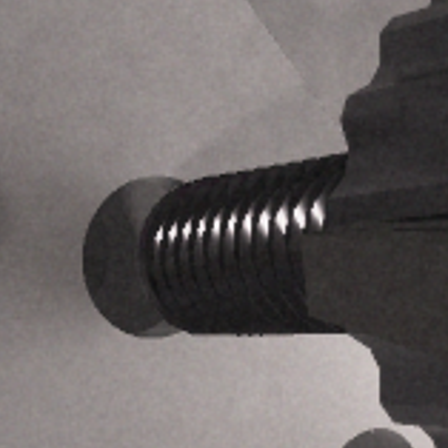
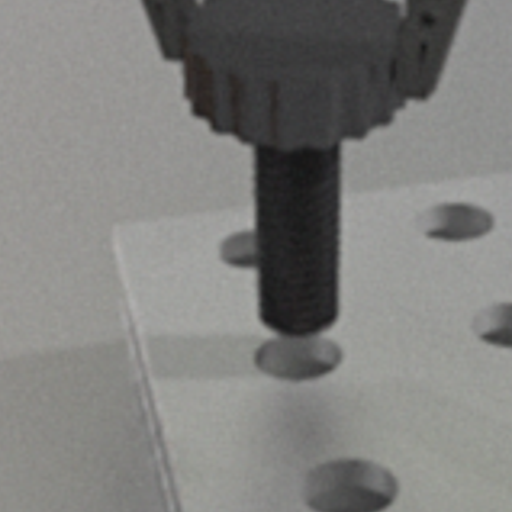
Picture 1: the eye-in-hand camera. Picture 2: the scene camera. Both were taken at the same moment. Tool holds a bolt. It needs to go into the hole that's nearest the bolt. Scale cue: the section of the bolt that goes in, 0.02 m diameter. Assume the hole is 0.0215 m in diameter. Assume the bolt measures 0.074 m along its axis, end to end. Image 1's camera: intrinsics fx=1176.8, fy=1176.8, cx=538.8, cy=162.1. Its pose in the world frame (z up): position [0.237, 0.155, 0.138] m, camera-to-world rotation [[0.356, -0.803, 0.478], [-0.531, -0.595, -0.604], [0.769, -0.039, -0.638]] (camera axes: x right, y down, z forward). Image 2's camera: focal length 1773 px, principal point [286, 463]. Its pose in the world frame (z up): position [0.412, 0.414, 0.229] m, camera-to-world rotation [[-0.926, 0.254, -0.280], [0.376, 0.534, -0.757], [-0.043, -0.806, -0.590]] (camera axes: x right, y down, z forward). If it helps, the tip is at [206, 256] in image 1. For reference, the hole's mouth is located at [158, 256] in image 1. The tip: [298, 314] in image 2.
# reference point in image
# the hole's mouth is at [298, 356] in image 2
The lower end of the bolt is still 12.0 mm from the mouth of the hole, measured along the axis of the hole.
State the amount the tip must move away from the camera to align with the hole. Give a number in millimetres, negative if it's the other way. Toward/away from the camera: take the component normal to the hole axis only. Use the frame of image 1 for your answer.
0.8
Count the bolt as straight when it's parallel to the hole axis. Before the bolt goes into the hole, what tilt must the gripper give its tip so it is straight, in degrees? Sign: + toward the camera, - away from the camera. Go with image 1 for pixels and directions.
+5°
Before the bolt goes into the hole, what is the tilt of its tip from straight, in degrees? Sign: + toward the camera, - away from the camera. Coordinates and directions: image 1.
-5°
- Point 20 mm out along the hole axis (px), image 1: [250, 258]
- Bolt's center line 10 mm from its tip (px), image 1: [249, 252]
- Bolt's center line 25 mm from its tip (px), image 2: [297, 225]
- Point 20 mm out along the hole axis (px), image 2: [294, 283]
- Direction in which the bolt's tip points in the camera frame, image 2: [0.01, 0.75, 0.66]
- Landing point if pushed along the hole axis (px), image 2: [300, 357]
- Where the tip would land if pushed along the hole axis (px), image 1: [152, 255]
